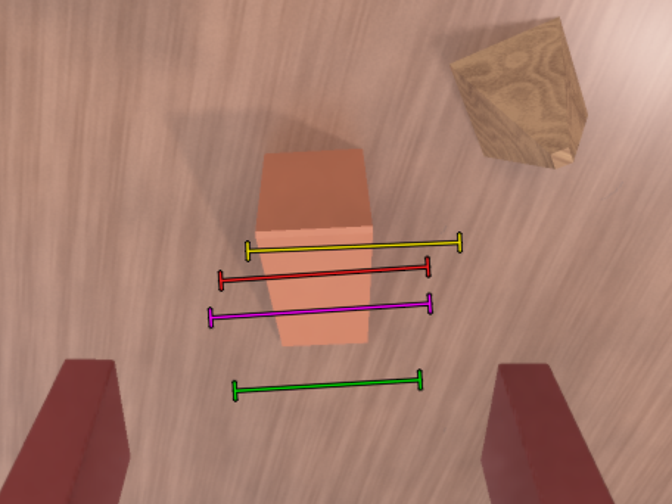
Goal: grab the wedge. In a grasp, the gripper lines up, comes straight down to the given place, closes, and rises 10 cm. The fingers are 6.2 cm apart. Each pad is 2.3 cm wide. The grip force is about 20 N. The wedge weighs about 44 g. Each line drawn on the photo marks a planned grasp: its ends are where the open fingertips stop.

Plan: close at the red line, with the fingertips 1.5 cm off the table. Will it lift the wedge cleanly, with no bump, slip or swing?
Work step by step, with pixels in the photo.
Open fingertips: (220, 280) and (427, 266)
Way in: clear.
The fingers overlap it by 1.7 cm from their tips.
Width at the pads: 2.8 cm
Once gripped, the pads press on it head-on.
Weight: about 44 g
Center of mass: (318, 250), 0.8 cm horizontally from the middle of where it's gripped
The pads can hold that.
Answer: Yes.
